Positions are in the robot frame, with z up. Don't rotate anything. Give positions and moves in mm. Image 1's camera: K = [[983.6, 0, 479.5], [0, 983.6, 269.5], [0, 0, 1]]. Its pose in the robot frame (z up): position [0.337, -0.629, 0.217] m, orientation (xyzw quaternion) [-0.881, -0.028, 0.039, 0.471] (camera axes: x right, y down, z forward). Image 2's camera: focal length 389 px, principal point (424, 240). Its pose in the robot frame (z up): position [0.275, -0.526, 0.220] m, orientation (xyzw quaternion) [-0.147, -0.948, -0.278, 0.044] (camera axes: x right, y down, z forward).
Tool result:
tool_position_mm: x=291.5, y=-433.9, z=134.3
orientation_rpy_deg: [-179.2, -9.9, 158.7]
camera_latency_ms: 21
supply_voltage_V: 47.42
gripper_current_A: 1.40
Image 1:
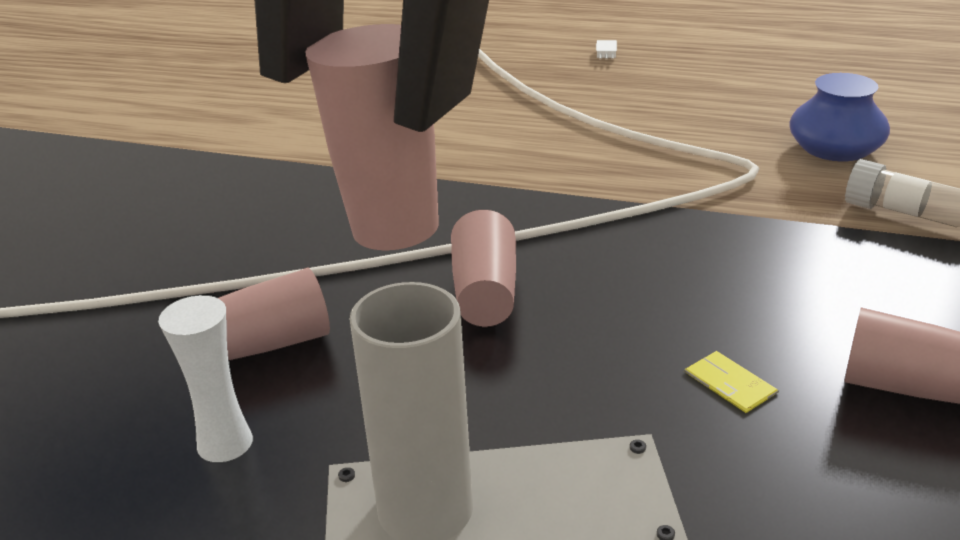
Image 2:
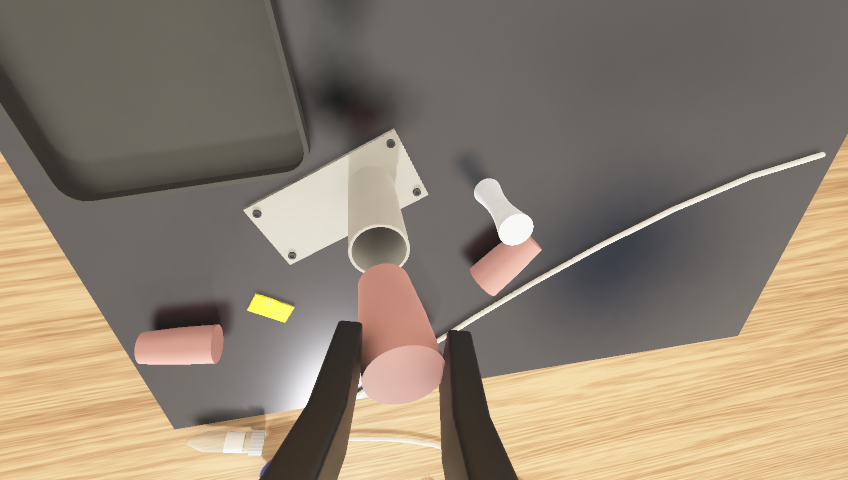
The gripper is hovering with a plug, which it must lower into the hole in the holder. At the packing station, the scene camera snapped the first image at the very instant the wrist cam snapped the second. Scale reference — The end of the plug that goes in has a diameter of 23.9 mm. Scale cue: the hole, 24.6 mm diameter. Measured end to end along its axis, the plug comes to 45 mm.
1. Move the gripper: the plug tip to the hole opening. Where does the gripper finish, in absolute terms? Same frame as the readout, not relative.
x=291.5, y=-433.8, z=109.6
